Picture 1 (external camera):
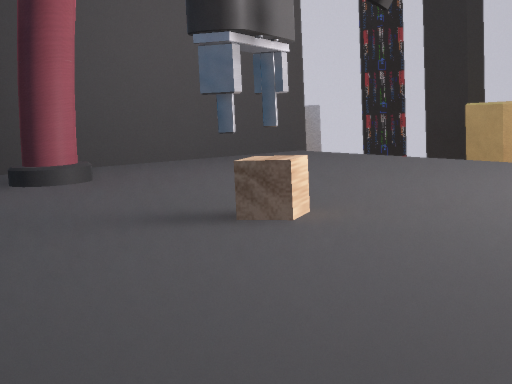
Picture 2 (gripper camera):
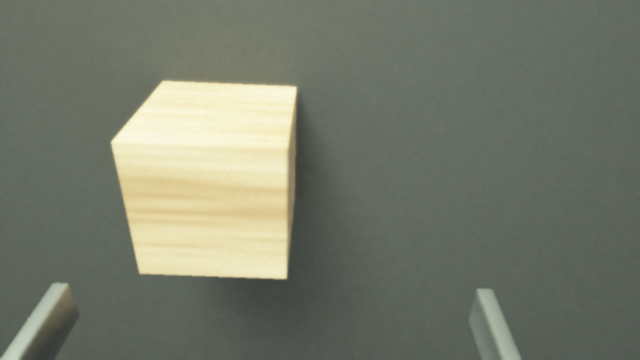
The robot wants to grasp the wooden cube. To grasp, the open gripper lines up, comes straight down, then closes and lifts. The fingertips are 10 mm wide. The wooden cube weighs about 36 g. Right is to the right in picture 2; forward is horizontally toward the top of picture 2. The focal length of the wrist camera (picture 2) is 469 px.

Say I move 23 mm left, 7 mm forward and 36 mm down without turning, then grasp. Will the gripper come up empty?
No.
